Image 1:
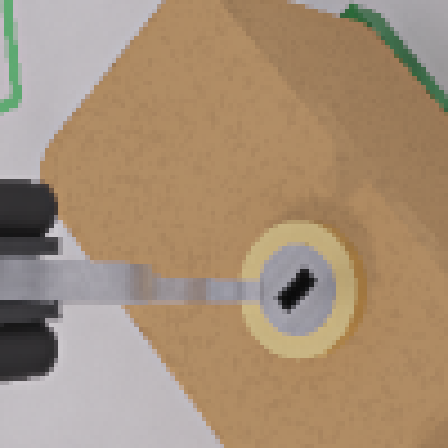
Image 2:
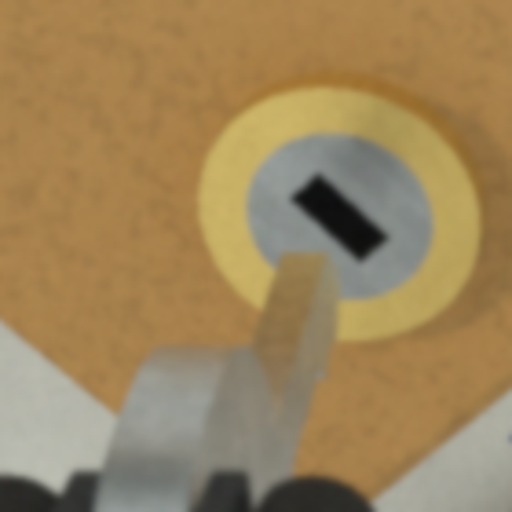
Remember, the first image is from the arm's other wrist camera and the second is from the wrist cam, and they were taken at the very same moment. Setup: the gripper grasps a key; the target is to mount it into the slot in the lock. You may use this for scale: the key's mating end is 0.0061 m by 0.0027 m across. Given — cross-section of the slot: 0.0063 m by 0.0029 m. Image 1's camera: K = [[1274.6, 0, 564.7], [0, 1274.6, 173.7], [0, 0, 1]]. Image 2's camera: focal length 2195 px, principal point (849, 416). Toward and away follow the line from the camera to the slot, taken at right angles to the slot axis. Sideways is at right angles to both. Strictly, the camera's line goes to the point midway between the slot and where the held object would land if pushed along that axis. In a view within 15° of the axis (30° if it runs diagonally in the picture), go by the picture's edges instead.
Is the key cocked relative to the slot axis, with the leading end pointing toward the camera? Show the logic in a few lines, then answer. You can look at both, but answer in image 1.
Leading end at (258, 292)
30 mm back along its center line: (76, 286)
If it were straight, that would be at (83, 303)
The difference has a component of 7.8 px away from the camera
At about 7.5 px/mm, that's 7.8 / 7.5 = 1.0 mm
Its rear end leans asin(1.0 / 30) = 2° that way, so its leading end points toward the camera
Final answer: Yes
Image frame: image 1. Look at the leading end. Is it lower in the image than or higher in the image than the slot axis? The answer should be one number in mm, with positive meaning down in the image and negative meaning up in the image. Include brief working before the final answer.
Leading end at (258, 292), slot at (296, 289)
Gap along the axis ≈ 8.3 mm
Pushed straight in, it lands at (296, 290)
Its miss has a component of 0.0 px down in the image
Scale that way ≈ 7.63 px/mm
Offset = 0.0 / 7.63 = 0.0 mm
Final answer: 0.0
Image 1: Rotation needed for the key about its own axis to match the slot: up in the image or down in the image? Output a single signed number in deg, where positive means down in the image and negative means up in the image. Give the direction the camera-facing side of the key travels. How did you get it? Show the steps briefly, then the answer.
Across its leading end, its midline runs from (258, 303) to (258, 281)
Matched to the slot, that would run from (264, 300) to (252, 284)
So it's rolled about 42° down in the image
Final answer: -42
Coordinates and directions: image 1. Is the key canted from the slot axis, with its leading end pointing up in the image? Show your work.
Leading end at (258, 292)
30 mm back along its center line: (76, 286)
If it were straight, that would be at (83, 303)
The difference has a component of 17.5 px up in the image
At about 9.64 px/mm, that's 17.5 / 9.64 = 1.8 mm
Its rear end leans asin(1.8 / 30) = 3° that way, so its leading end points down in the image
Final answer: No
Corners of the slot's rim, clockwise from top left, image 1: (305, 265), (318, 281), (288, 314), (275, 298)
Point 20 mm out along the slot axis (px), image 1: (198, 296)
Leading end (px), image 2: (316, 276)
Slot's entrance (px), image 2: (340, 218)
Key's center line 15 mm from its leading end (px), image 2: (281, 390)
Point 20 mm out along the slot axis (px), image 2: (278, 369)
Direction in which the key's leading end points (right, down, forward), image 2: [-0.08, -0.48, 0.87]
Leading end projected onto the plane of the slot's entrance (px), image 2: (339, 218)
